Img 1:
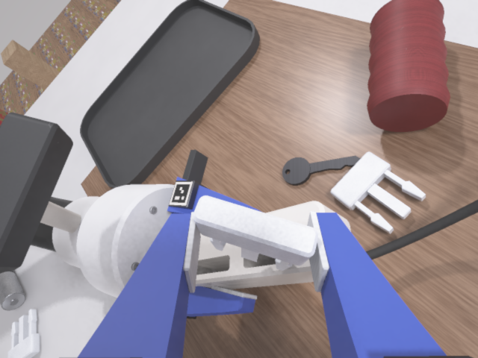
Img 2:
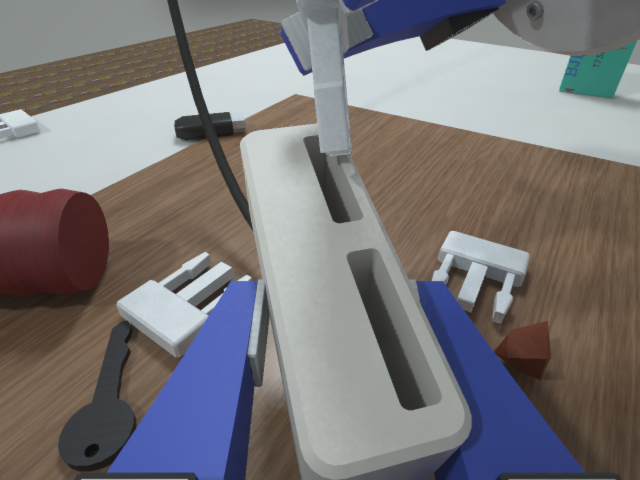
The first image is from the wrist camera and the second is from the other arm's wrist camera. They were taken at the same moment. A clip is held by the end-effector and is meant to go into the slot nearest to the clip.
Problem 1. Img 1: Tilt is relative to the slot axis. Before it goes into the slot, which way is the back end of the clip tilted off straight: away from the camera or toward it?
The back end is tilted 39° toward the camera.
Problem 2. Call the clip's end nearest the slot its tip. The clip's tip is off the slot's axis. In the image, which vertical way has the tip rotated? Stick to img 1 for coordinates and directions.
Down
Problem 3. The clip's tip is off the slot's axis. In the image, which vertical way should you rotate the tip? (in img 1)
Up
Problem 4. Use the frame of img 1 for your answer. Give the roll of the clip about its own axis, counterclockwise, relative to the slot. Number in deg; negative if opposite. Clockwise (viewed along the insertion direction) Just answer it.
-17
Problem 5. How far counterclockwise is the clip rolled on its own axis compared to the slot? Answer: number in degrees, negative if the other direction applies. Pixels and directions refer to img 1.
-17
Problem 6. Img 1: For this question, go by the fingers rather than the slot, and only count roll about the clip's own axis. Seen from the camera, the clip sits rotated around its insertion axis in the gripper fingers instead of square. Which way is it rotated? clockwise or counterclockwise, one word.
clockwise
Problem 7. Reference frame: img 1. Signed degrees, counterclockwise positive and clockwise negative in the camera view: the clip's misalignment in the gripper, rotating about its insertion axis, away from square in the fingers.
-18°
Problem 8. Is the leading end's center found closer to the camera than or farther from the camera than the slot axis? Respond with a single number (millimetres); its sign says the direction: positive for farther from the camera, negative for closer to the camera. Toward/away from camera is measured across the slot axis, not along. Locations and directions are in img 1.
+4.4
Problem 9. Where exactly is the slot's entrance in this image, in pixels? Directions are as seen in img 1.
(274, 255)
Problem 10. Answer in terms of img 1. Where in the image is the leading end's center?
(250, 253)
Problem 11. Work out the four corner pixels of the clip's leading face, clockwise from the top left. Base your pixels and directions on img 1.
(219, 235), (287, 257), (283, 271), (215, 248)
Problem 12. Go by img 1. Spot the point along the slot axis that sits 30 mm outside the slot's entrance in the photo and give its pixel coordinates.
(226, 240)
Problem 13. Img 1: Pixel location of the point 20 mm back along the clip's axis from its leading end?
(252, 241)
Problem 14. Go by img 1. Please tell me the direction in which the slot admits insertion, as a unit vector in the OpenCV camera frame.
[0.65, 0.35, 0.68]
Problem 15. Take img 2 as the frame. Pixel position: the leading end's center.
(338, 153)
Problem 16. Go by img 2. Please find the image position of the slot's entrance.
(330, 174)
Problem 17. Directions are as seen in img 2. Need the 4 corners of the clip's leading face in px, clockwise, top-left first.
(320, 152), (349, 149), (352, 154), (330, 156)
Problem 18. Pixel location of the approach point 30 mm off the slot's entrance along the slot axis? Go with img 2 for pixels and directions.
(337, 55)
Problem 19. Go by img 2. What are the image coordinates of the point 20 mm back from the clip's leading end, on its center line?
(329, 60)
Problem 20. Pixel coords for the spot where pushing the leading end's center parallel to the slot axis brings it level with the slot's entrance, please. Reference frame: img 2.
(336, 186)
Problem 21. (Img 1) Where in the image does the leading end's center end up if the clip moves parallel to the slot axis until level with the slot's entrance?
(265, 257)
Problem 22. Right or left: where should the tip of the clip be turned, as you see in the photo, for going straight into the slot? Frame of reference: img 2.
left
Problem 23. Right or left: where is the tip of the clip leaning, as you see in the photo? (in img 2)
right
